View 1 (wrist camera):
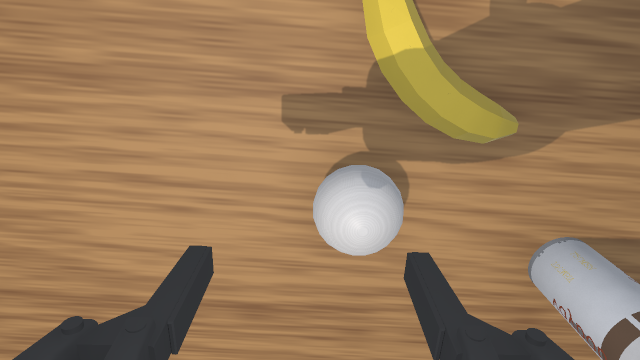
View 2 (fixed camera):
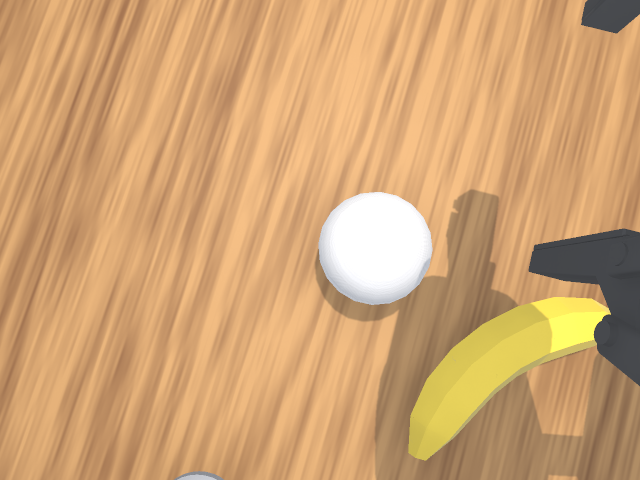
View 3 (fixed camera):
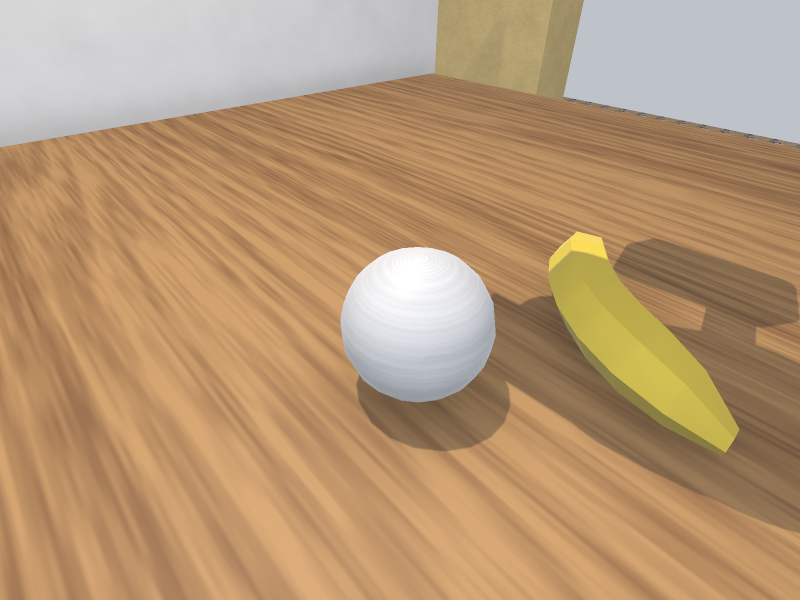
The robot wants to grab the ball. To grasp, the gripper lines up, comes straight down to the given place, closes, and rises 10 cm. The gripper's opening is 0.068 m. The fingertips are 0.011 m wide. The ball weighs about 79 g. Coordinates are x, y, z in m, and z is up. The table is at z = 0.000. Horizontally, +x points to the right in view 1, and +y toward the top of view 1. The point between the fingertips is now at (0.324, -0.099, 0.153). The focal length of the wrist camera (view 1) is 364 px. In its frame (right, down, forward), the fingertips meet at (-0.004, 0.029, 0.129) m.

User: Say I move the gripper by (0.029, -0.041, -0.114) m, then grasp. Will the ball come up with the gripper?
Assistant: Yes.

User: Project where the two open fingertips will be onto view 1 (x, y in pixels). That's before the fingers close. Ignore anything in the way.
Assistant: (306, 216) and (405, 219)
